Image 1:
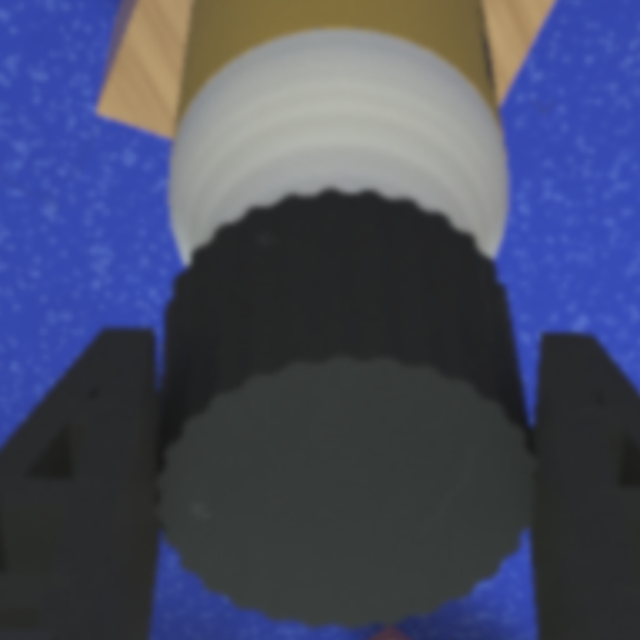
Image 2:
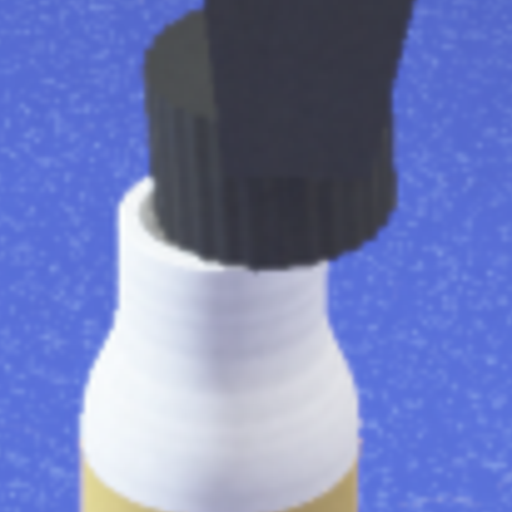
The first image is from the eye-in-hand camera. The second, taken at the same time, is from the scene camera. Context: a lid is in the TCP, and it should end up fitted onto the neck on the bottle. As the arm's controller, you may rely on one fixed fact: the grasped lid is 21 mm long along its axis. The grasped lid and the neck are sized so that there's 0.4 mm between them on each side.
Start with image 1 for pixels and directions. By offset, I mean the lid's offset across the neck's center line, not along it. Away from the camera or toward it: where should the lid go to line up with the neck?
Away from it

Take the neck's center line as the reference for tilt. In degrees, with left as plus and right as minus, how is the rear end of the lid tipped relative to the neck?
-2.1°

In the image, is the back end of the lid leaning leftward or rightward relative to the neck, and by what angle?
Rightward, 2.1°

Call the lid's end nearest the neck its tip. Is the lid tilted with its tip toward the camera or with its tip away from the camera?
It's tilted 3.7° with its tip toward the camera.

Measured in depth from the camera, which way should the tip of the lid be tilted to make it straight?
Away from the camera
